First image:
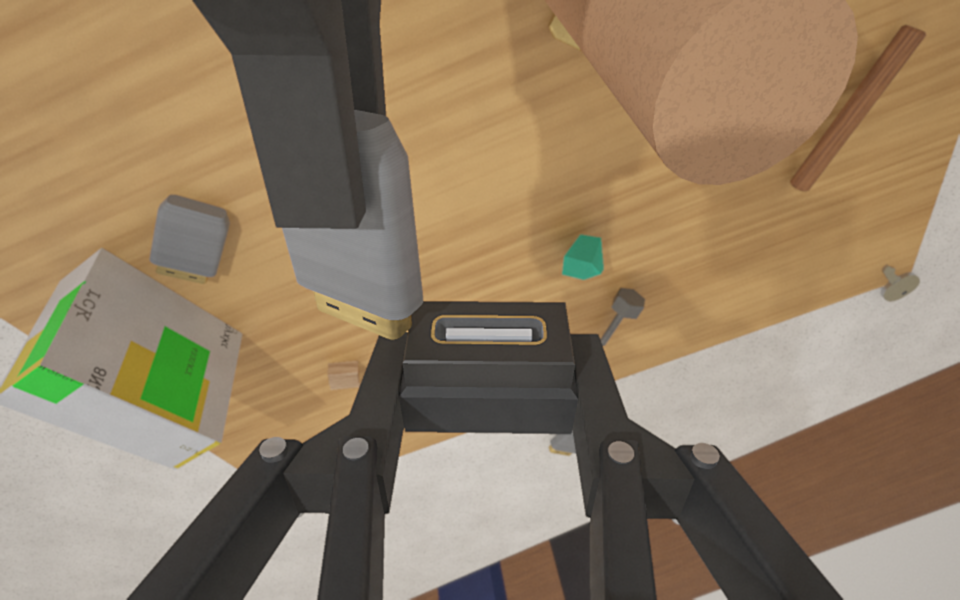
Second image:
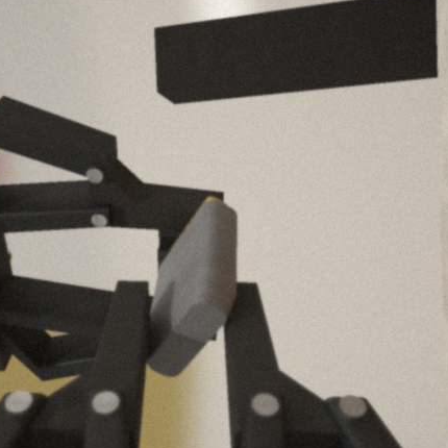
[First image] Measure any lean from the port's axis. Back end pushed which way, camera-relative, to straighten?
Toward the camera.

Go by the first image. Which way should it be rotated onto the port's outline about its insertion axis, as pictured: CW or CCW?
CCW

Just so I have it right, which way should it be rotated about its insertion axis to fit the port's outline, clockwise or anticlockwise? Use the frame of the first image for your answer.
Anticlockwise

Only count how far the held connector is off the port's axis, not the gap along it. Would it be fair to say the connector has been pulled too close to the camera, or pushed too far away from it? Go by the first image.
pushed

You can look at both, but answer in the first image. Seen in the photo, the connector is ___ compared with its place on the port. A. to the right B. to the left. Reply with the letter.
B

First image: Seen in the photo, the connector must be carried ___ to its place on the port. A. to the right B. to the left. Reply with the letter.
A

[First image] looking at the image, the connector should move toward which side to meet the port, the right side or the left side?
the right side

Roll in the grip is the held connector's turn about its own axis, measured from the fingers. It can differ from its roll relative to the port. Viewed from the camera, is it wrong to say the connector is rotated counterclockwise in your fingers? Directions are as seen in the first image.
Yes

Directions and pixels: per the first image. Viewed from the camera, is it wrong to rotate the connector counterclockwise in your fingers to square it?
No

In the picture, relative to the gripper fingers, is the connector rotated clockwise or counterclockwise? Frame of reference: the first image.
It's rotated clockwise.
